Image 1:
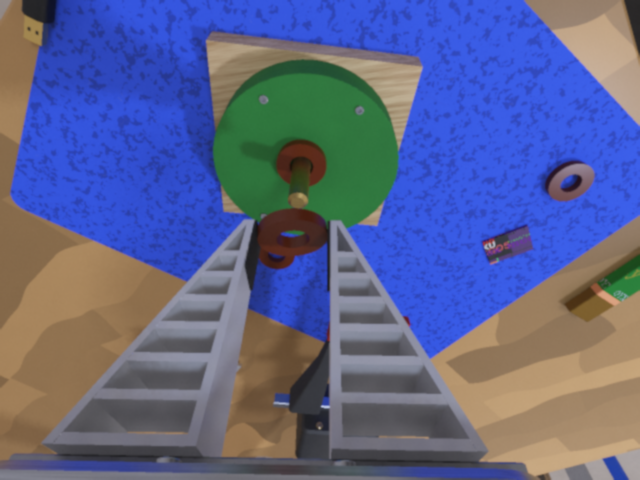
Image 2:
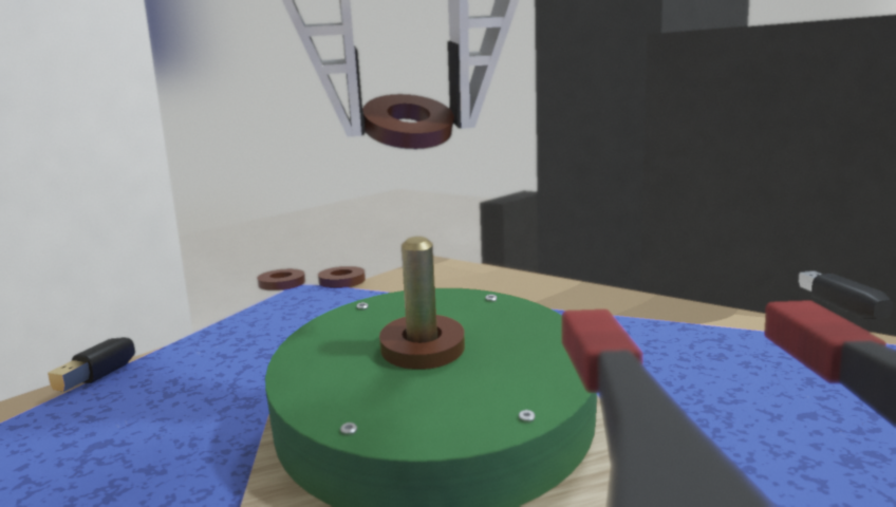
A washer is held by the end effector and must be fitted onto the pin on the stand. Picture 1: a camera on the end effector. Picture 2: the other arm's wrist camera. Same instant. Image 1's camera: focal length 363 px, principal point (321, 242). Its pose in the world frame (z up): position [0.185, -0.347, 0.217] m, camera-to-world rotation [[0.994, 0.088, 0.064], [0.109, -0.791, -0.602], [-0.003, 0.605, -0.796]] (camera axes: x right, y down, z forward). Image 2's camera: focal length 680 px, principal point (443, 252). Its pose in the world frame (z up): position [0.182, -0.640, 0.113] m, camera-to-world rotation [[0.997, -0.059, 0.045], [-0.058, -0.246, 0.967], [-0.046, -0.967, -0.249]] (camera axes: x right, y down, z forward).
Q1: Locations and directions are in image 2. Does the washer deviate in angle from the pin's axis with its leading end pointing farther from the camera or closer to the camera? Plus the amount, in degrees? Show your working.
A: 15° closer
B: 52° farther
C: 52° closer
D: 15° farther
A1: Leading end at (407, 128)
10 mm back along its center line: (409, 98)
If it were straight, that would be at (405, 95)
The difference has a component of 1.3 px closer to the camera
At about 0.5 px/mm, that's 1.3 / 0.5 = 2.6 mm
Its rear end leans asin(2.6 / 10) = 15° that way, so its leading end points farther from the camera
Answer: D
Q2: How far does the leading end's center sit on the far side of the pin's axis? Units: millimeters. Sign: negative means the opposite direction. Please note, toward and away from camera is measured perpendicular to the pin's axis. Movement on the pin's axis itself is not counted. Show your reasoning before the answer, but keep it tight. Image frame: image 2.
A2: Image 2: leading end at (407, 128), pin at (416, 239)
Image 1: leading end at (292, 227), pin at (297, 202)
Let g be the gap along the axis, d the offset away from image 2's camera, and s the offset to the right in image 2
s ≈ -0.8 mm
In image 2 it looks 33.8 mm out along the axis: 0.94 g + 0.34 d = 33.8
In image 1 it looks 10.0 mm out along the axis: 0.62 g - 0.79 d - 0.01 s = 10.0
Solving: g = 31.6 mm, d = 12.1 mm
Answer: 12.1
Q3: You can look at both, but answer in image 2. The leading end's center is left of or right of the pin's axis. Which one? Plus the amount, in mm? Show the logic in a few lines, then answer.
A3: Leading end at (407, 128), pin at (416, 239)
Gap along the axis ≈ 31.6 mm
Pushed straight on, it lands at (413, 227)
Its miss has a component of 2.7 px left
Scale that way ≈ 3.2 px/mm
Offset = 2.7 / 3.2 = 0.8 mm
Answer: left, 0.8 mm
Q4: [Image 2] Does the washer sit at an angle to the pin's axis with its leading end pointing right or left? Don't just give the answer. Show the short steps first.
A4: Leading end at (407, 128)
10 mm back along its center line: (409, 98)
If it were straight, that would be at (405, 95)
The difference has a component of 4.3 px right
At about 3.37 px/mm, that's 4.3 / 3.37 = 1.3 mm
Its rear end leans asin(1.3 / 10) = 7° that way, so its leading end points left
Answer: left
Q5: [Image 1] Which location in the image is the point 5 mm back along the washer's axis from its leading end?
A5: (293, 238)
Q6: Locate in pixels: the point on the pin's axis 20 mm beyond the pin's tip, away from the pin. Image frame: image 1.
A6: (294, 230)
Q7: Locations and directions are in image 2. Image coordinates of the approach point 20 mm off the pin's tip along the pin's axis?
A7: (413, 175)
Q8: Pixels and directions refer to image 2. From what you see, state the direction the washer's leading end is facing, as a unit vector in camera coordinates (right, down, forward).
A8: [-0.10, 0.81, 0.58]
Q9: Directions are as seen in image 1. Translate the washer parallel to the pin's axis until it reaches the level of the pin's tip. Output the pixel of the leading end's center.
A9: (297, 182)
